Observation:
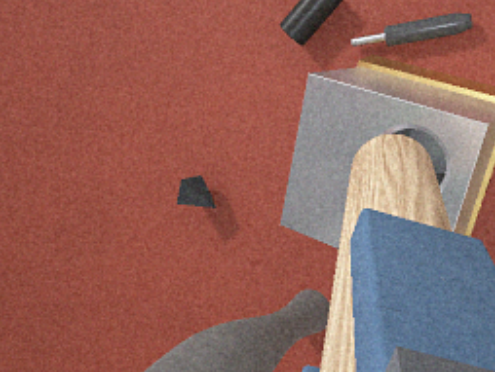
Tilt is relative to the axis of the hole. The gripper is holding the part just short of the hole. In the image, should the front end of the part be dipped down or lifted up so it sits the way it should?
down
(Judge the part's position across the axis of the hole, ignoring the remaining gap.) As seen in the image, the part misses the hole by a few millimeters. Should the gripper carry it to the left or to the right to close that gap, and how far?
To the left, 2.2 mm
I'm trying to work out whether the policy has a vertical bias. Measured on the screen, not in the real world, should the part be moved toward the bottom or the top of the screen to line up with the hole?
Bottom
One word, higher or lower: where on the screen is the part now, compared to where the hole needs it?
higher
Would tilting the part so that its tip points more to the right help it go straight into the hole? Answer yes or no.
yes
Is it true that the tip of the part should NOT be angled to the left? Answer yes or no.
yes
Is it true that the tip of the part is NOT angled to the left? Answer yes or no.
no
